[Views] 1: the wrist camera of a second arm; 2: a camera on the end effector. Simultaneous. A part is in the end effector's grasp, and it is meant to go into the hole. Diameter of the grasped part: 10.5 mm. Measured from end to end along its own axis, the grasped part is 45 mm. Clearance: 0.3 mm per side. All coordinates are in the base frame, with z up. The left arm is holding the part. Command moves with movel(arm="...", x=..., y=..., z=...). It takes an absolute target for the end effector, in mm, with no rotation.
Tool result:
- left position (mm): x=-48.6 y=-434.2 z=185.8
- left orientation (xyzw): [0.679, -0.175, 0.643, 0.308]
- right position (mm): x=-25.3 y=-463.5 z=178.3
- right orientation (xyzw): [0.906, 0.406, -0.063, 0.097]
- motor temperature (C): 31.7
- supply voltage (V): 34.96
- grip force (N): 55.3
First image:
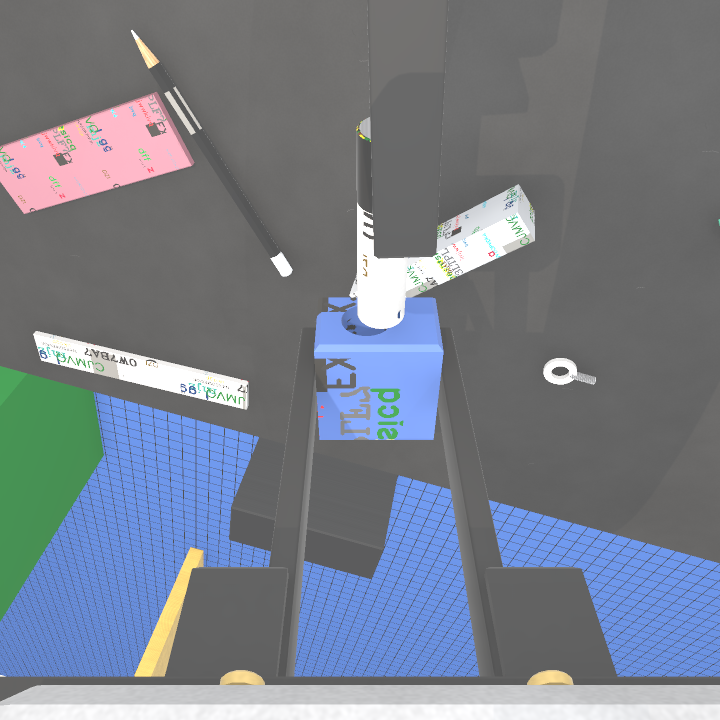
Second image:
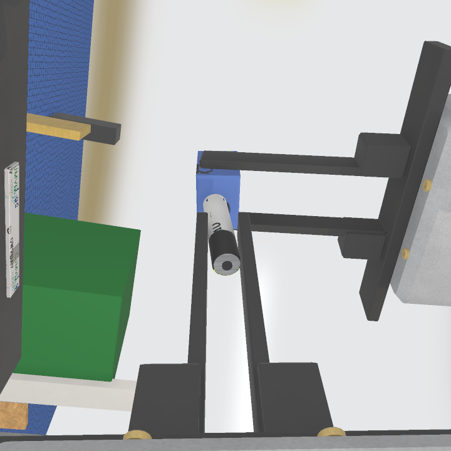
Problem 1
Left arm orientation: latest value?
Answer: [0.679, -0.175, 0.643, 0.308]

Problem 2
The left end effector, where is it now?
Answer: x=-48.6 y=-434.2 z=185.8

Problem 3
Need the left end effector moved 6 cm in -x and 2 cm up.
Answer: movel(arm="left", x=-108.6, y=-434.2, z=205.8)
